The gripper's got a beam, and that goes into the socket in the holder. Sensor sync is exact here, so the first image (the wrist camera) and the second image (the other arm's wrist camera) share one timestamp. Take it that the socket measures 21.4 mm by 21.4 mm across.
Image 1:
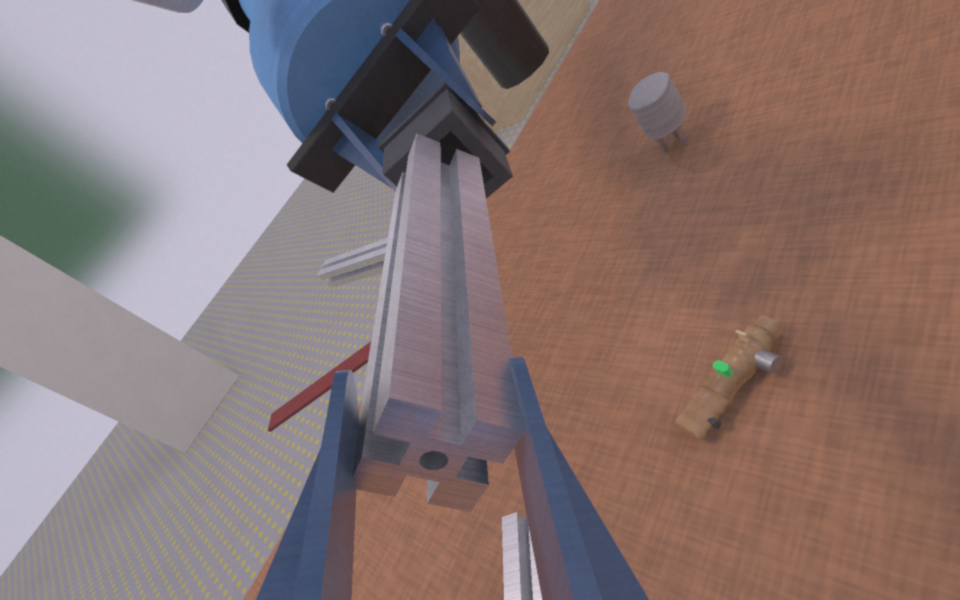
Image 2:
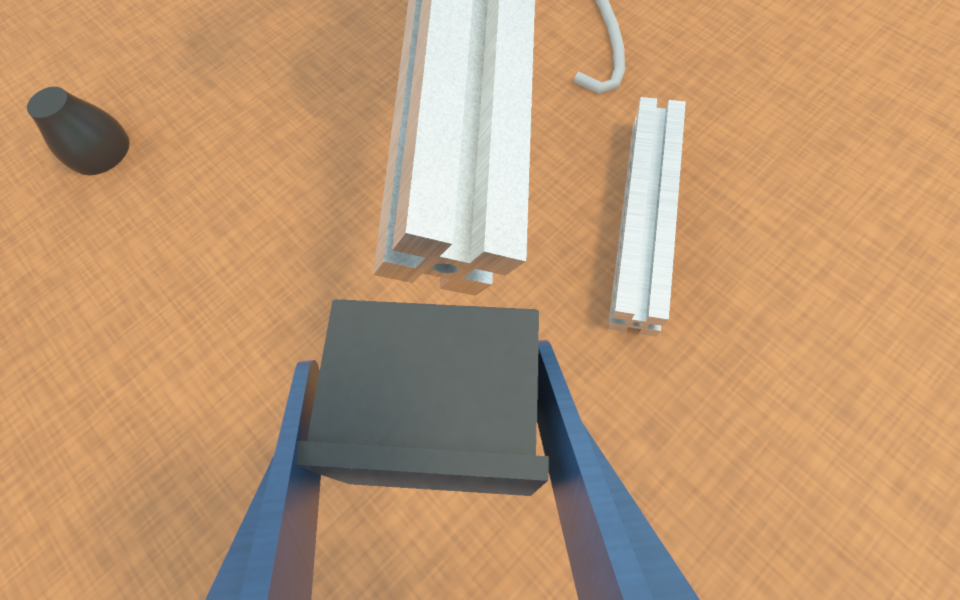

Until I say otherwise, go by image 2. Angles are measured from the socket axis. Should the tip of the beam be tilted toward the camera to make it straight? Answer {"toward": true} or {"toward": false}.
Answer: {"toward": true}
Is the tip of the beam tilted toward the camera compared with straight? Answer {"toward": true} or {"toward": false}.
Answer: {"toward": false}
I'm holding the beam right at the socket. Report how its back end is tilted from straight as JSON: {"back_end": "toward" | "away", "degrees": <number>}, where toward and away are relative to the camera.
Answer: {"back_end": "toward", "degrees": 4.1}
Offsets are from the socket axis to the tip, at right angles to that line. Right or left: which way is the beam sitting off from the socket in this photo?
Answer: left
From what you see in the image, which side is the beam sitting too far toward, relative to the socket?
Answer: The left
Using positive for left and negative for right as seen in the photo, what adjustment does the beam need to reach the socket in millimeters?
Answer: -0.8 mm
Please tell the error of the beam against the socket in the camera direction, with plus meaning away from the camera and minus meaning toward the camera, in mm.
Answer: -6.5 mm
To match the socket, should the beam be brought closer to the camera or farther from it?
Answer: Farther
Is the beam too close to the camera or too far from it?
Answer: Too close
